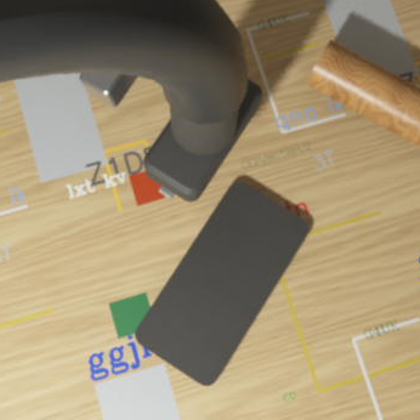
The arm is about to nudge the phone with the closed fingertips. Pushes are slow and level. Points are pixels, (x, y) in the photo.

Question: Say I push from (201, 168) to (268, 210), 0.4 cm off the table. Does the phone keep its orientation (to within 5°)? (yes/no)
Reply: no
